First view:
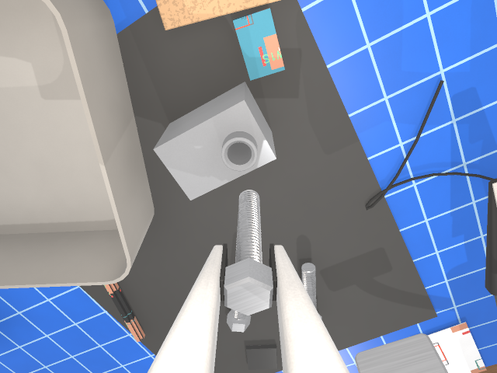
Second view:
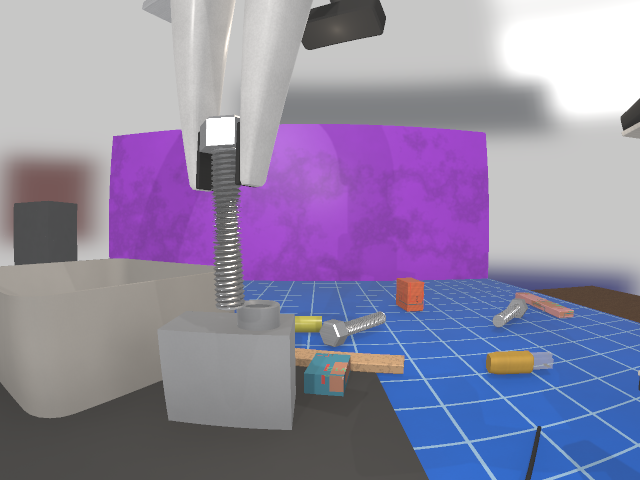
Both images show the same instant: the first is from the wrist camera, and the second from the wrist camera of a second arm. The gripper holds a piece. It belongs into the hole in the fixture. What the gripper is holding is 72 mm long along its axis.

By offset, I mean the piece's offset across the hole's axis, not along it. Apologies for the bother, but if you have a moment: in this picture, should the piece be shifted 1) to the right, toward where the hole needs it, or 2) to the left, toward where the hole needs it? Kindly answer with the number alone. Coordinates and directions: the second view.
1

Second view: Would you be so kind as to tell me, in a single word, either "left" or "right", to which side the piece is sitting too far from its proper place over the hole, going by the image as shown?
left

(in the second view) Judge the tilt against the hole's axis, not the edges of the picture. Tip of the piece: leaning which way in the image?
Right

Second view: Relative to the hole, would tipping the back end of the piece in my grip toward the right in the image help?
Yes

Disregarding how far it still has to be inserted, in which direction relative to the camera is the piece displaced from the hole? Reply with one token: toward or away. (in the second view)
toward
